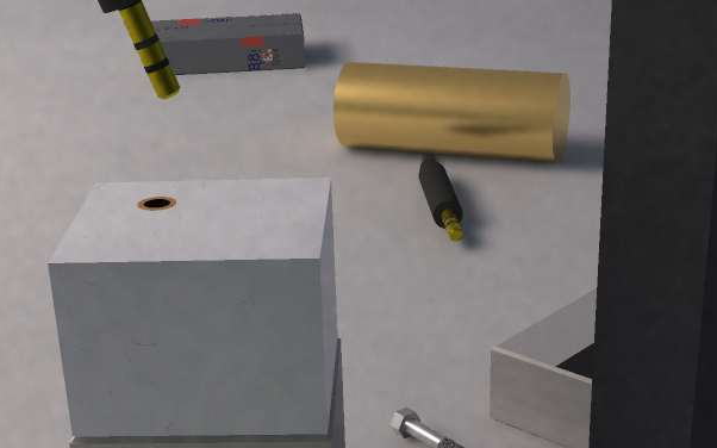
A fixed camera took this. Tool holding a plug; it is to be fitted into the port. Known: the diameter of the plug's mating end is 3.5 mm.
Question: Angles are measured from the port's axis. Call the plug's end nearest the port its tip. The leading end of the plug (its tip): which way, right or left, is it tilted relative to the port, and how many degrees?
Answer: Right, 19°

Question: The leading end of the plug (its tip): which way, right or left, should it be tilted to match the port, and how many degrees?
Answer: Left, 19°

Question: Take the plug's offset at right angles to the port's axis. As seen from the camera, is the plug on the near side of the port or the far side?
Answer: near

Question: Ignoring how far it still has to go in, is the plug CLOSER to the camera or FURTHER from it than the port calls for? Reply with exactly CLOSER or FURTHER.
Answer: CLOSER
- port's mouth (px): [157, 203]
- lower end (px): [170, 95]
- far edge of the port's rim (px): [156, 199]
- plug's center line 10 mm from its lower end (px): [140, 29]
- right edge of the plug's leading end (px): [178, 92]
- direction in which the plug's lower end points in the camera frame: [0.37, 0.84, 0.40]
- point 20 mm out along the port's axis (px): [143, 74]
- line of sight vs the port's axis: 70°
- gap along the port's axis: 19.2 mm
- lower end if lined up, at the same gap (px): [144, 79]
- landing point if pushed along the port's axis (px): [182, 223]
